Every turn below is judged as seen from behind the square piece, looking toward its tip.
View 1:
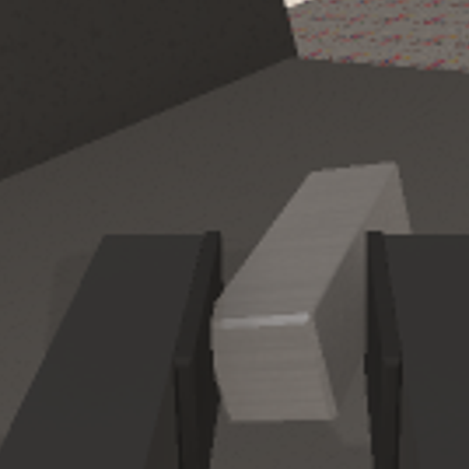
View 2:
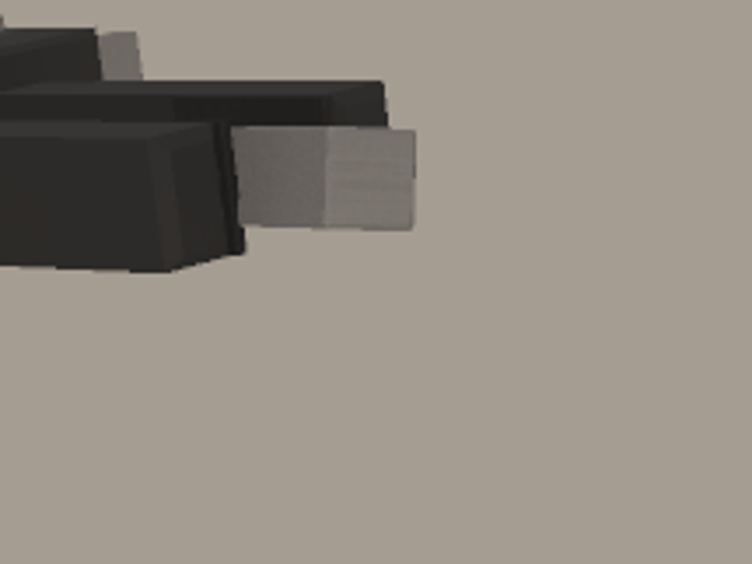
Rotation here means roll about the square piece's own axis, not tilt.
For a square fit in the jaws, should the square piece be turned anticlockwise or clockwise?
Clockwise
